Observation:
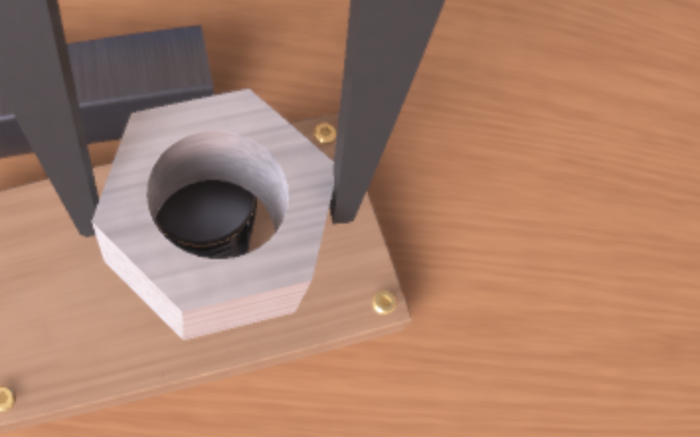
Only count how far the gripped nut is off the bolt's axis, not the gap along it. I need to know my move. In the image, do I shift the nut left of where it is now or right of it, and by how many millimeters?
Left of it, 2 mm

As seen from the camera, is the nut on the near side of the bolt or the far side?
near
